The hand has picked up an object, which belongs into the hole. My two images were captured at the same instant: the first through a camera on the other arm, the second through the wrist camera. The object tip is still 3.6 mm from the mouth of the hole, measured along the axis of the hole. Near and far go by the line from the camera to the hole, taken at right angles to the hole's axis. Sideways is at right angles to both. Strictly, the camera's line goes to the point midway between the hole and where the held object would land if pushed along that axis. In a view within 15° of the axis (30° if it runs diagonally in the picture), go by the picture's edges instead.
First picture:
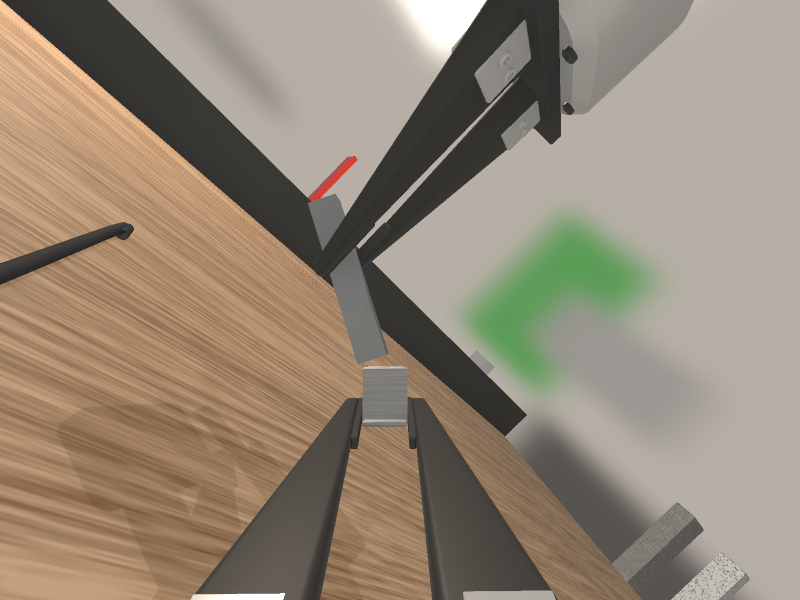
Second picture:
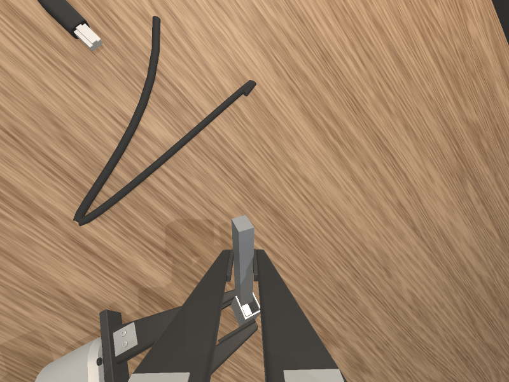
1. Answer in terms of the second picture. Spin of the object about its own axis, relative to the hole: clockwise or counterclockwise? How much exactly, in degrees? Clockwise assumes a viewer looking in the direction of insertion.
Clockwise, 5°
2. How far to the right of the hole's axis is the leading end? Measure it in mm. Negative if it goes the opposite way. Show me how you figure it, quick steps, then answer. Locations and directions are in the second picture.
Leading end at [243, 296], hole at [248, 303]
Gap along the axis ≈ 3.6 mm
Pushed straight in, it lands at [242, 298]
Its miss has a component of 7.6 px left
Scale that way ≈ 1.31 px/mm
Offset = 7.6 / 1.31 = 5.8 mm
Answer: -5.8
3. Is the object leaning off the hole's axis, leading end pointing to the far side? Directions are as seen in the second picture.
No
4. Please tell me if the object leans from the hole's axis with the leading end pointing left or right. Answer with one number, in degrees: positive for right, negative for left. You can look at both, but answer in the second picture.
+17
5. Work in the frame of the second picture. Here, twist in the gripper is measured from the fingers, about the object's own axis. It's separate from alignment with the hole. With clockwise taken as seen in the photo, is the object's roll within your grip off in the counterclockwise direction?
Yes
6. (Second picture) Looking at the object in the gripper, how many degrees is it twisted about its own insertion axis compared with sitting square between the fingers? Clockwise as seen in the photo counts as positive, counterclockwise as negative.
-23°
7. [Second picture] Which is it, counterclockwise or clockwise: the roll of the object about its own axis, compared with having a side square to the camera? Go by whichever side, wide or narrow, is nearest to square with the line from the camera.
Counterclockwise
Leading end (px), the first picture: [373, 358]
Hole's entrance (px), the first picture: [385, 366]
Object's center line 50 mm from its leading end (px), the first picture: [339, 250]
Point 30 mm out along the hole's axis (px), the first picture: [386, 299]
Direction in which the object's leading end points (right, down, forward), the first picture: [0.31, 0.95, -0.09]
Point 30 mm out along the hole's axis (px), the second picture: [257, 289]
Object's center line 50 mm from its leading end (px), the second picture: [242, 251]
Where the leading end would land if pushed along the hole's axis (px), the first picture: [373, 367]
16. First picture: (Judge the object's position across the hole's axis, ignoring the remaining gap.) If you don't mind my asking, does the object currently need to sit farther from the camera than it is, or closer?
farther
